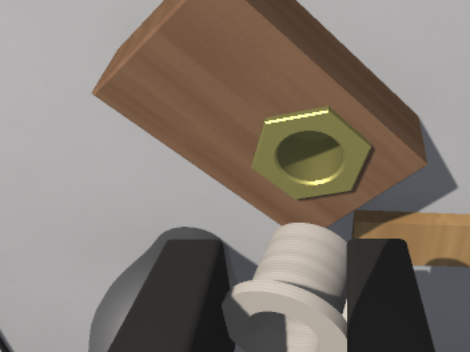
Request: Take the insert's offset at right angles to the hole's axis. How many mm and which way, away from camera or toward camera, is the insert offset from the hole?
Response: 14 mm toward the camera.
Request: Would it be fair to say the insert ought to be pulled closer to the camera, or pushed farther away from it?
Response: pushed
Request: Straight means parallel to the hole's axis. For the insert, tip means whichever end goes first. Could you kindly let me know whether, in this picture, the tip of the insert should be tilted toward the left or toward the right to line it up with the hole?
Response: The tip should be tilted toward the left.
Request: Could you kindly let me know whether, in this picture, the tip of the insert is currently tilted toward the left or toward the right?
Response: The tip is tilted toward the right.
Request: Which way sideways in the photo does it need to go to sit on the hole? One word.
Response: left
